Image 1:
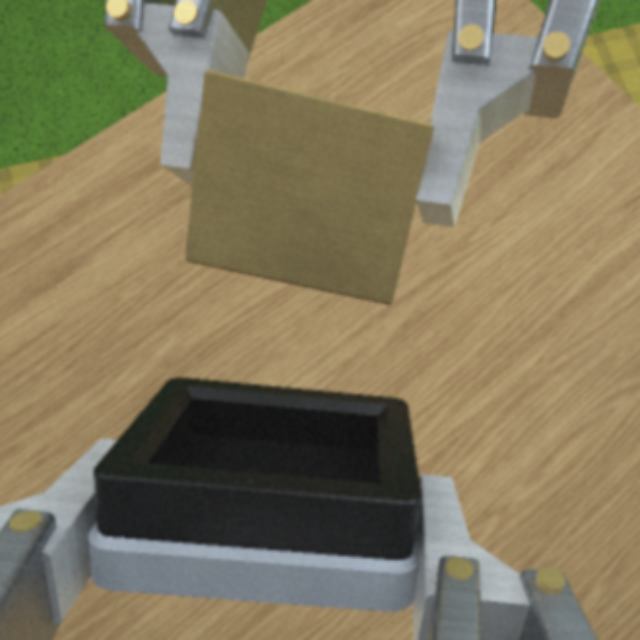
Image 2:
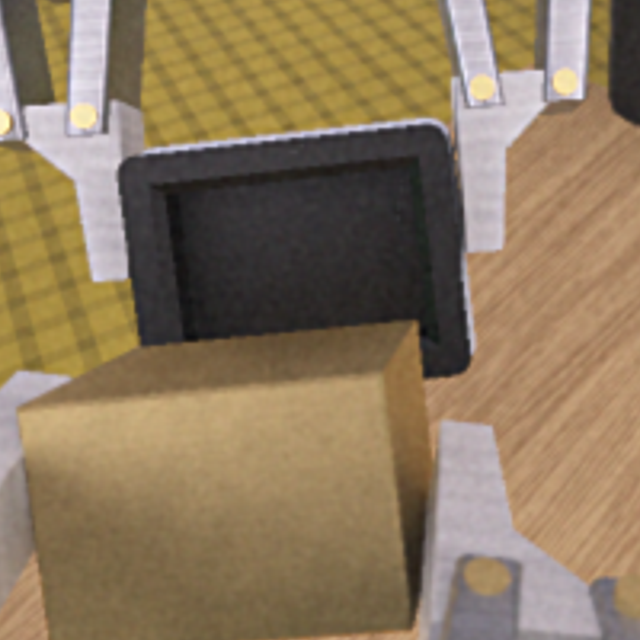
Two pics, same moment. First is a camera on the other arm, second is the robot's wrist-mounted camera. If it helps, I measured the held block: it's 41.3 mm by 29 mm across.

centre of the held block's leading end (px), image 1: (298, 269)
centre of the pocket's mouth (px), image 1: (276, 429)
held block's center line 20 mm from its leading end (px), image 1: (314, 176)
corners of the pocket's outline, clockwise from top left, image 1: (192, 390), (378, 407), (381, 477), (144, 456)
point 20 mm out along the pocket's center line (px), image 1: (281, 336)
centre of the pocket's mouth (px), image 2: (296, 267)
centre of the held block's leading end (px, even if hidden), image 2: (287, 431)
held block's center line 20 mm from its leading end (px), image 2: (248, 477)
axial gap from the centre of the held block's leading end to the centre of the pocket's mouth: 28.8 mm
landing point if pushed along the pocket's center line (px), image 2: (309, 386)
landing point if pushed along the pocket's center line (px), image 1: (290, 389)
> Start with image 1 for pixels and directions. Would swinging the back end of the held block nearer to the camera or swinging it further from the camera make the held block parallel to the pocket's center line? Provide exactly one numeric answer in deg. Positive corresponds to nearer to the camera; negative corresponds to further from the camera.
-1
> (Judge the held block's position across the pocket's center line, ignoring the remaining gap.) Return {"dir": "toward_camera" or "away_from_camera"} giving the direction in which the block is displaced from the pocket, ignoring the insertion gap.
{"dir": "away_from_camera"}
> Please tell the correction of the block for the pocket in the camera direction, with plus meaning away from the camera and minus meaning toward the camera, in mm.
-20.7 mm
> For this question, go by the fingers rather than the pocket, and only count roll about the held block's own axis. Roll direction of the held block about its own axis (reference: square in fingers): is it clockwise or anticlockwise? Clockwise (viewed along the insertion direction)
anticlockwise
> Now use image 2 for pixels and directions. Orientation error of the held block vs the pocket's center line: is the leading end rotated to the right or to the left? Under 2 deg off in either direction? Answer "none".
right
